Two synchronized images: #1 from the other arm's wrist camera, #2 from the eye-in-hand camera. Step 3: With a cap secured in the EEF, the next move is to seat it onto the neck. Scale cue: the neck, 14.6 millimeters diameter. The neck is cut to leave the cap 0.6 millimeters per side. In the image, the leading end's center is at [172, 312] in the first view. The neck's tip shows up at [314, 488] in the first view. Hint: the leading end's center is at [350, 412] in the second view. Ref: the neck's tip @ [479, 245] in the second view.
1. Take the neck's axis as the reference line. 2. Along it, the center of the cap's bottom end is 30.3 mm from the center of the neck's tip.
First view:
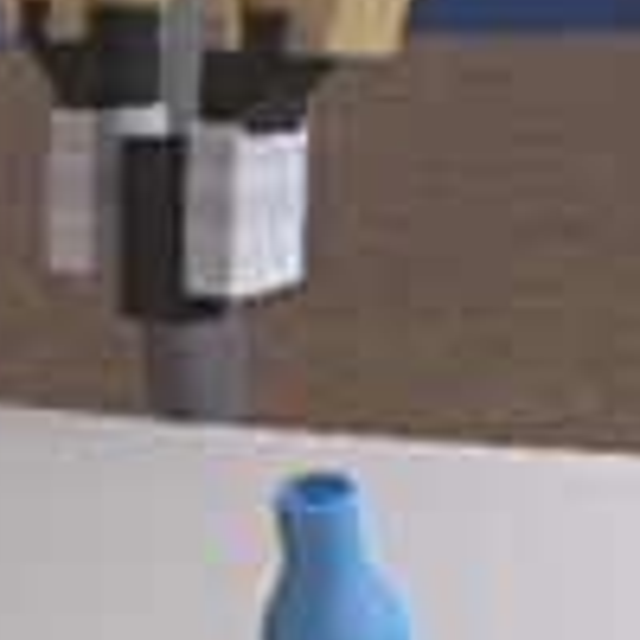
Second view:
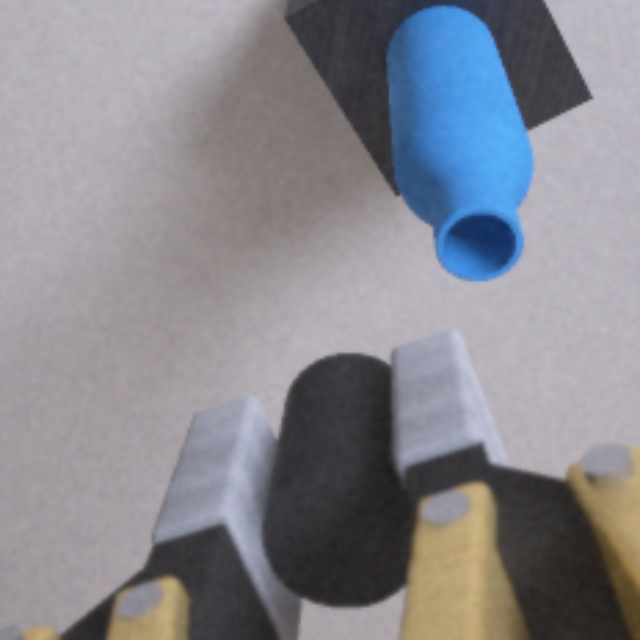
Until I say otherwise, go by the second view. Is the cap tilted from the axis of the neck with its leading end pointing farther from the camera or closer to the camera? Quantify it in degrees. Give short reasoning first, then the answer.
If it were straight, the cap would be seen about 40° from end-on
It's seen about 29° from end-on
Its back end leans 40 - 29 = 11° closer to the camera, so its leading end points farther from the camera
Answer: Farther, 11°
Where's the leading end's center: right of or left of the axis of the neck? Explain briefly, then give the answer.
Leading end at [350, 412], neck at [479, 245]
Gap along the axis ≈ 30.3 mm
Pushed straight on, it lands at [352, 293]
Its miss has a component of 131.5 px left
Scale that way ≈ 6.01 px/mm
Offset = 131.5 / 6.01 = 21.9 mm
Answer: Left
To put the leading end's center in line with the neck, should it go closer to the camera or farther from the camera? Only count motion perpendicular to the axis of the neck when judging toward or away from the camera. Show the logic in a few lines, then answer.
The second view: leading end at [350, 412], neck at [479, 245]
The first view: leading end at [172, 312], neck at [314, 488]
Let g be the gap along the axis, d the offset away from the second view's camera, and s the offset to the right in the second view
s ≈ -21.9 mm
In the second view it looks 19.7 mm out along the axis: 0.52 g + 0.85 d + 0.11 s = 19.7
In the first view it looks 32.1 mm out along the axis: 0.89 g - 0.31 d - 0.34 s = 32.1
Solving: g = 30.3 mm, d = 7.5 mm
Answer: Closer
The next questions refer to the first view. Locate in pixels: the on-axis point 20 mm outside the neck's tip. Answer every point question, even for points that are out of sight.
[300, 381]
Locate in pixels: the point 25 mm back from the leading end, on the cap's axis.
[176, 164]
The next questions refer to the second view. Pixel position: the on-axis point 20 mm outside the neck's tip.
[494, 315]
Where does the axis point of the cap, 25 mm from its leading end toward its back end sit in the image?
[345, 517]
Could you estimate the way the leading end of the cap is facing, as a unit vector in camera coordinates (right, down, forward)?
[0.03, -0.28, 0.96]
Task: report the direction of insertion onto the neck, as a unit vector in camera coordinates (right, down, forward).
[0.01, -0.47, 0.89]
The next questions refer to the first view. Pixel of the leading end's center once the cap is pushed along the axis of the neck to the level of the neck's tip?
[197, 473]
